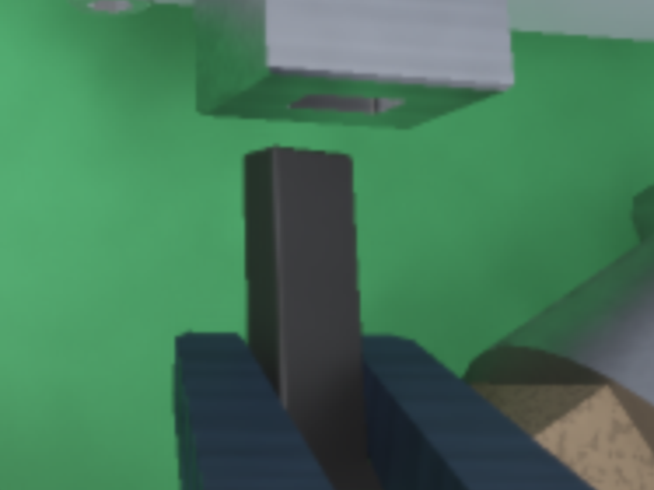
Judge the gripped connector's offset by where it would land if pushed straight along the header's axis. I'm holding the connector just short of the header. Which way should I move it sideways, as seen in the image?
Right.
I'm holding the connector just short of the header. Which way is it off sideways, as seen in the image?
Left.
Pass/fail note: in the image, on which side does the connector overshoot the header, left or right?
Left
